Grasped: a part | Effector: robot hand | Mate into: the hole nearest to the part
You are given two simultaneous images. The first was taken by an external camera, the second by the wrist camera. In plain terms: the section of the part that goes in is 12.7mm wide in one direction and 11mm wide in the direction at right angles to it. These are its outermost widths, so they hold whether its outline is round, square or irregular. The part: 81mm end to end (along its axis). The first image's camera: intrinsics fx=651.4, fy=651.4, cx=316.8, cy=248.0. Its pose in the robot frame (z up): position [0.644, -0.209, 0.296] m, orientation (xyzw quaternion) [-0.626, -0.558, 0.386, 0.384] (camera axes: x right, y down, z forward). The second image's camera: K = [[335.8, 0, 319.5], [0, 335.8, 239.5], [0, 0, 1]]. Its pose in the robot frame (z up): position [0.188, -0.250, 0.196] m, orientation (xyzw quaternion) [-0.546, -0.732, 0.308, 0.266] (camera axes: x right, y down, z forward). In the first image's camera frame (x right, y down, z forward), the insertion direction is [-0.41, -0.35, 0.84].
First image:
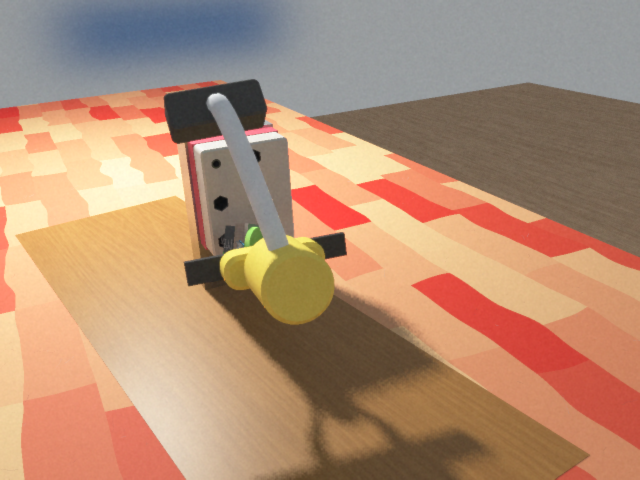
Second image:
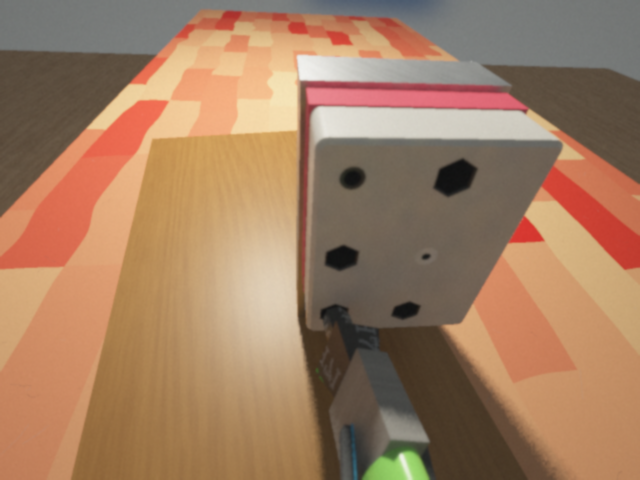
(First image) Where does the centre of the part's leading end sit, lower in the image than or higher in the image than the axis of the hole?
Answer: higher
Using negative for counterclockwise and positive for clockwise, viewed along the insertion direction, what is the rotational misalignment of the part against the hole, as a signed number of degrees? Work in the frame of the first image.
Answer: +17.5°
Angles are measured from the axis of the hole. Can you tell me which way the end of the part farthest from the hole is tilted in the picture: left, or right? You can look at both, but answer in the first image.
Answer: Right
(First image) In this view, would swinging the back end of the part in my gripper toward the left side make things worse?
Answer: No
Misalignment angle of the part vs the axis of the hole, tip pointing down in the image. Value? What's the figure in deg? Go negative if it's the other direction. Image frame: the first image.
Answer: 18.2
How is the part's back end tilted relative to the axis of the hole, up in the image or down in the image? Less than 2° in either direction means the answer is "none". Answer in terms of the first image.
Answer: up
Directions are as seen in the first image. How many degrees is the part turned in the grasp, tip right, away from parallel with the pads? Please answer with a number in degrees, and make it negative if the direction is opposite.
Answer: -10.0
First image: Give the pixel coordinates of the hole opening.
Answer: (225, 241)
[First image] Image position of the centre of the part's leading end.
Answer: (226, 240)
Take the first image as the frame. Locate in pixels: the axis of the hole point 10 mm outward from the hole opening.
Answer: (228, 244)
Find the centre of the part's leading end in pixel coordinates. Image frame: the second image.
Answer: (335, 317)
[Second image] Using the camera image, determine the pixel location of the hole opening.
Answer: (334, 313)
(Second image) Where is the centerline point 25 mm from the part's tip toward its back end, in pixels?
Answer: (348, 356)
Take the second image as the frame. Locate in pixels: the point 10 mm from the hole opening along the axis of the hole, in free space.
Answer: (336, 332)
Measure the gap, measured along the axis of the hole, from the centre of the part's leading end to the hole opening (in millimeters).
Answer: 3
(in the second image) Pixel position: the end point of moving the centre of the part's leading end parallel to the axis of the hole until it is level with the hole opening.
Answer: (334, 310)
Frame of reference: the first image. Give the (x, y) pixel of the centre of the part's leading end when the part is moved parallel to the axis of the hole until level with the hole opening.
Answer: (225, 238)
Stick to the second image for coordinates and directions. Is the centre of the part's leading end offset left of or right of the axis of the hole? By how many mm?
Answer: 0 mm
